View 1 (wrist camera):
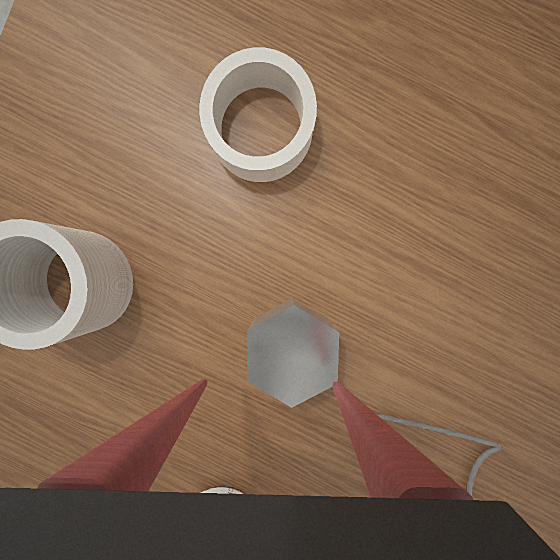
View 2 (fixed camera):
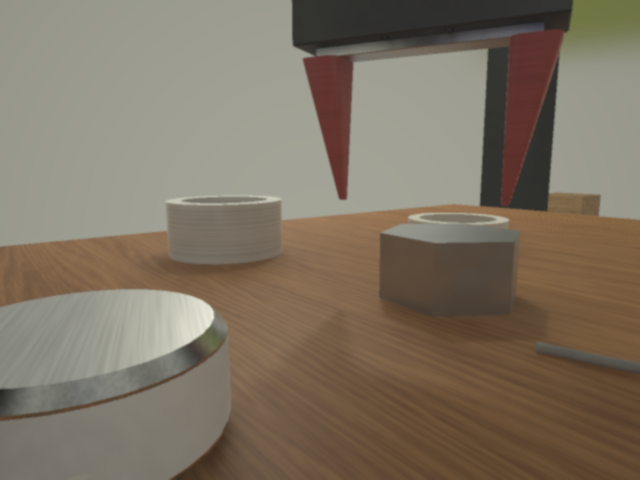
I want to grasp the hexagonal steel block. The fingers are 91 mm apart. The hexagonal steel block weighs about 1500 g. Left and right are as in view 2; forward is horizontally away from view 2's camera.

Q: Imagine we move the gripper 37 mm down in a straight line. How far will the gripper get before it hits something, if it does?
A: About 19 mm
